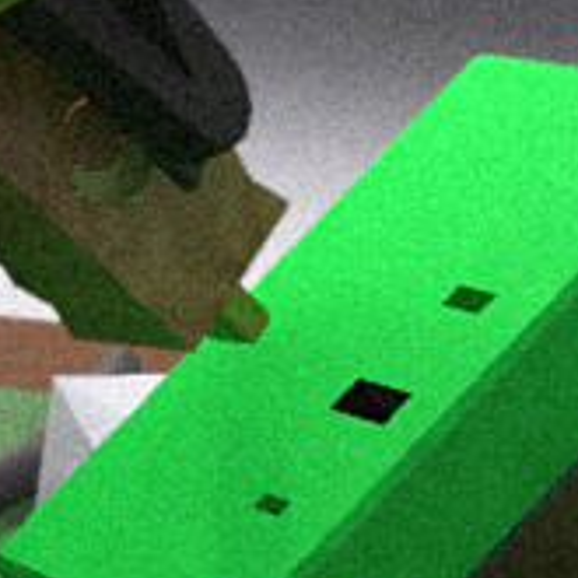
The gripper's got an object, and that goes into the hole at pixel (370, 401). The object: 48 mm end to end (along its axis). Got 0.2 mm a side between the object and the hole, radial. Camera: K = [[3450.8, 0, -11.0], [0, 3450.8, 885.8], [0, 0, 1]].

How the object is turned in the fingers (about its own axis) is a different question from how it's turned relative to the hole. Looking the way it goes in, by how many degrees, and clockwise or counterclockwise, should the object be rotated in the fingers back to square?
It should be rotated 31° counterclockwise back to square.
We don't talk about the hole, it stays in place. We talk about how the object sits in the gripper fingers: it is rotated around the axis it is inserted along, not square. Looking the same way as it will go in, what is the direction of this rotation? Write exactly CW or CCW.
CW
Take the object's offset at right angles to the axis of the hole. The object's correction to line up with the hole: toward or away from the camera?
Toward
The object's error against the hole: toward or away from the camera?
Away
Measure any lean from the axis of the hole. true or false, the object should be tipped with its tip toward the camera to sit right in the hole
true
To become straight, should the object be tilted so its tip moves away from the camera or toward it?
It should be tilted so its tip moves toward the camera.
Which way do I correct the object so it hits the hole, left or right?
right
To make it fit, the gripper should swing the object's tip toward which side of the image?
Left
